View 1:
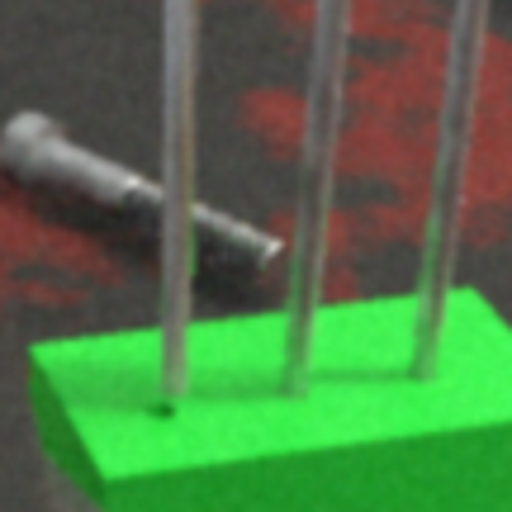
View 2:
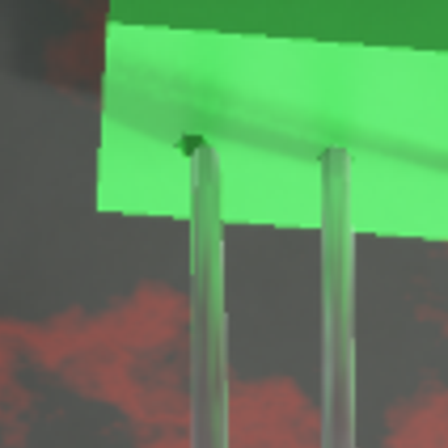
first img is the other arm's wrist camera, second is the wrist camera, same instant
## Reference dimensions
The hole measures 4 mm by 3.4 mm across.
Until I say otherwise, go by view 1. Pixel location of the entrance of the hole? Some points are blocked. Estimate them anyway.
[160, 410]
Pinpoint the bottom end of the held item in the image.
[173, 392]
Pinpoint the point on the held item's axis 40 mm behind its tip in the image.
[179, 78]
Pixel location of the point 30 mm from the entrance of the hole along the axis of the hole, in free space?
[176, 197]
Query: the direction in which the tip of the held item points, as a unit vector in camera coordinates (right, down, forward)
[0.01, 0.97, 0.23]
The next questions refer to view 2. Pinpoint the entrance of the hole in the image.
[192, 146]
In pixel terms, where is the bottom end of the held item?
[205, 156]
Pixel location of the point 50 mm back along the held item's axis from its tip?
[209, 391]
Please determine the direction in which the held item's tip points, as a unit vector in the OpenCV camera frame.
[-0.01, -0.56, 0.83]
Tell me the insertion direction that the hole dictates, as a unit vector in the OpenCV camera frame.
[0.03, -0.71, 0.70]
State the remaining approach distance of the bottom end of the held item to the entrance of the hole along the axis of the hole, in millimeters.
2 mm
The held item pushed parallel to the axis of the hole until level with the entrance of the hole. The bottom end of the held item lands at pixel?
[206, 145]
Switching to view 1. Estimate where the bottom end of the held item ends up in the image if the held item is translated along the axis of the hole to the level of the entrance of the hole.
[172, 407]
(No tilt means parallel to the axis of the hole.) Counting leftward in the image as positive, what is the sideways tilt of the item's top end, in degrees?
3°
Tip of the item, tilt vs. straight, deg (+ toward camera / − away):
11°
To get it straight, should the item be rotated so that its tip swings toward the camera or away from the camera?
Away from the camera
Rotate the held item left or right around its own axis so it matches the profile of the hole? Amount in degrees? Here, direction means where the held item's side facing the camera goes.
Unclear from this view: probably between 11° left and 29° right. I'd look again from closer, or from another side.
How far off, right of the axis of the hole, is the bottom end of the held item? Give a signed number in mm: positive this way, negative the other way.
1
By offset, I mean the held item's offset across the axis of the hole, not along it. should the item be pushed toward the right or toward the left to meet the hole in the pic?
toward the left
